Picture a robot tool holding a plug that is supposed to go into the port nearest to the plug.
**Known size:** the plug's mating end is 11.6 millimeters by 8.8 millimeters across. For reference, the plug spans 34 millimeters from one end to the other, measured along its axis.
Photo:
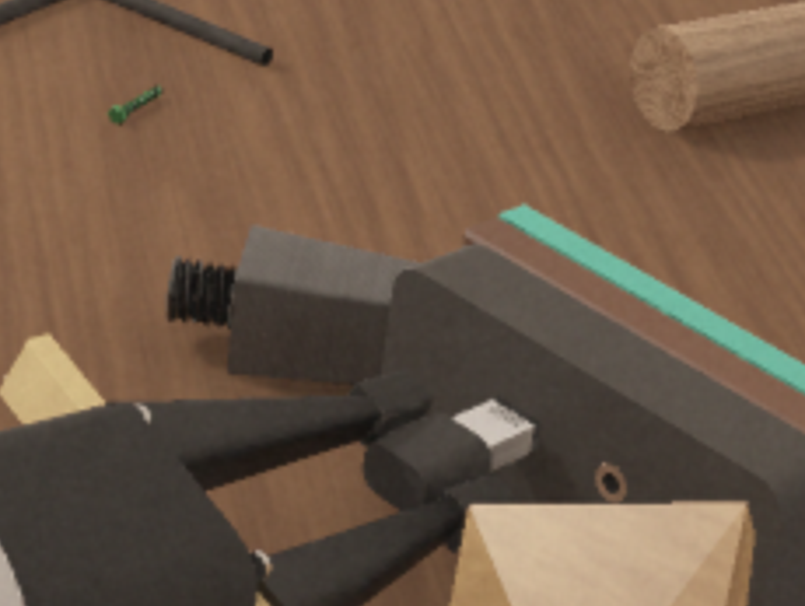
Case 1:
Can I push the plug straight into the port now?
No. Shift the plug 1.3 mm away from the camera. Then push it straight in.
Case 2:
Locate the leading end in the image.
(511, 426)
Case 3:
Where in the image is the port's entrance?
(516, 424)
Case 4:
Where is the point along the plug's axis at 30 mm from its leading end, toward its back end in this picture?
(406, 473)
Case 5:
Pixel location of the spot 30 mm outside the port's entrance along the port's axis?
(412, 471)
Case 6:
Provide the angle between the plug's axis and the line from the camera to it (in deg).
48°
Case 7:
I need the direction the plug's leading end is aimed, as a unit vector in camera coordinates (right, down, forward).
[0.65, -0.32, 0.69]
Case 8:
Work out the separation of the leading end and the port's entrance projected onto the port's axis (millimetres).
2.7 mm
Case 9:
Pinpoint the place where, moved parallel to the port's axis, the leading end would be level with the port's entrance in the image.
(520, 422)
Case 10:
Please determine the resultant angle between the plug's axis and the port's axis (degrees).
0°
